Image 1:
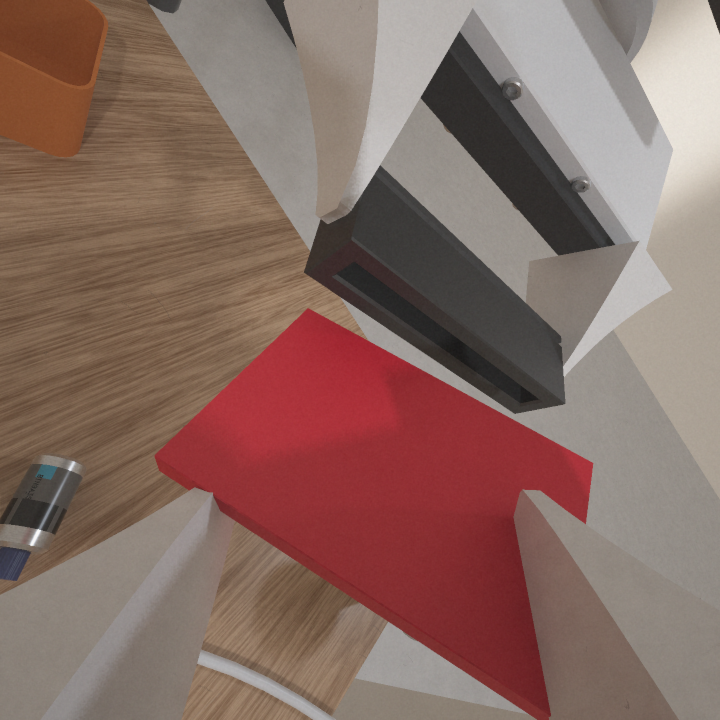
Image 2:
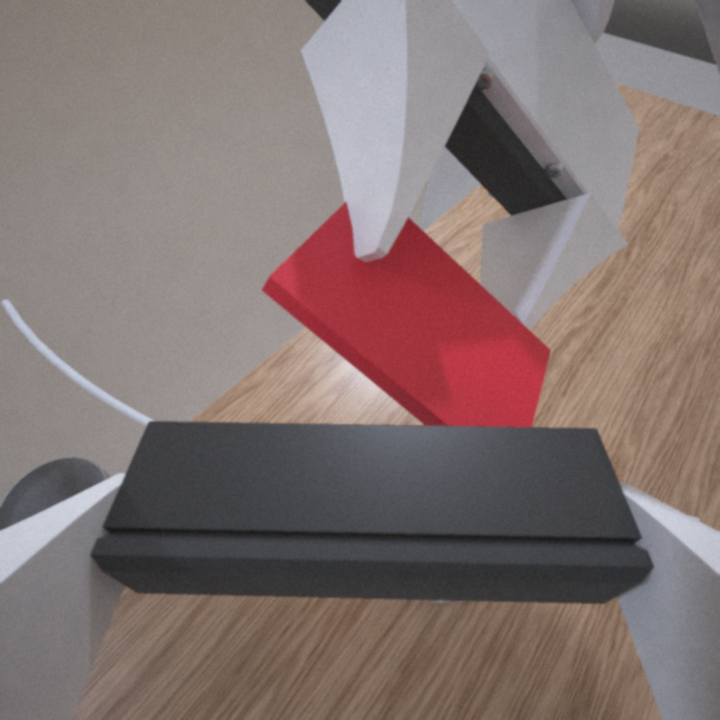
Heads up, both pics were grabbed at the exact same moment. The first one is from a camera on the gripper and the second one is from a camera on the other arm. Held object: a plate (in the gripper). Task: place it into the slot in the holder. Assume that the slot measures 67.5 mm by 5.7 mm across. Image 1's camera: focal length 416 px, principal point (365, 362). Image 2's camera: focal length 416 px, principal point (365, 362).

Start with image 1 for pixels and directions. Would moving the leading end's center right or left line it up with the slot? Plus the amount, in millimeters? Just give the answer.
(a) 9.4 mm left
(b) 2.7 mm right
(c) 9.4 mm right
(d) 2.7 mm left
b

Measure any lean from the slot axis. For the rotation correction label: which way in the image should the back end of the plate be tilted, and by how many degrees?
Right, 15°

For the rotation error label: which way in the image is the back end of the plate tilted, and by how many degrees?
Left, 15°

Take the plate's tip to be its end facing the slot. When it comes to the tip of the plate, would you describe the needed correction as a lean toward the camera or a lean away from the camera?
Toward

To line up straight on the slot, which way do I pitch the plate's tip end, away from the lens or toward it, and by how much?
Toward the lens, 19°

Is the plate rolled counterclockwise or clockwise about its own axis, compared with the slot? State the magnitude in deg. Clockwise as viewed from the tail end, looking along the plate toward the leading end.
33 degrees counterclockwise

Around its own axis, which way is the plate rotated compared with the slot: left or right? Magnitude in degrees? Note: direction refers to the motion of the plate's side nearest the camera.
33 degrees left

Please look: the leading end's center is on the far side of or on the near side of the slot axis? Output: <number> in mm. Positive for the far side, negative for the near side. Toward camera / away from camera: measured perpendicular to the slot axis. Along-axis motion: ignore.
-4.0

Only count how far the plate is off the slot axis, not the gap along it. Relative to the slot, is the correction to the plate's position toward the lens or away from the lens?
Away from the lens

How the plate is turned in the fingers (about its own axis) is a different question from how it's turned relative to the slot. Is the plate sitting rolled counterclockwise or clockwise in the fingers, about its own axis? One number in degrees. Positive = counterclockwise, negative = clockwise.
-14
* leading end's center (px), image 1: (438, 387)
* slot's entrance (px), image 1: (454, 349)
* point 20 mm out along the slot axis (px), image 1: (447, 428)
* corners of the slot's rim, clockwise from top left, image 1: (336, 277), (354, 264), (539, 401), (520, 405)
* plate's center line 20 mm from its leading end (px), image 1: (401, 457)
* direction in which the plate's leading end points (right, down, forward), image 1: [0.45, -0.61, 0.65]
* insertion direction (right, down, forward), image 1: [0.17, -0.86, 0.48]
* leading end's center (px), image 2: (394, 391)
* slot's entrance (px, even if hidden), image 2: (370, 446)
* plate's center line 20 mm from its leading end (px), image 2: (427, 330)
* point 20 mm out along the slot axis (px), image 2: (371, 365)
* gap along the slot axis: 12.4 mm
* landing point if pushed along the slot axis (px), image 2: (396, 444)
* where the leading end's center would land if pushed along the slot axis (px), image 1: (443, 339)

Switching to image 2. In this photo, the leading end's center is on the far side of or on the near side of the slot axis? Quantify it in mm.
0.4 mm to the near side

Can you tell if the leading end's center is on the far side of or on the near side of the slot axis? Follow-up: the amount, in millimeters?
0.4 mm to the near side

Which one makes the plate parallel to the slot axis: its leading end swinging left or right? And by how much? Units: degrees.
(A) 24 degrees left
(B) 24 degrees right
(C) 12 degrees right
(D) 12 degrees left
B
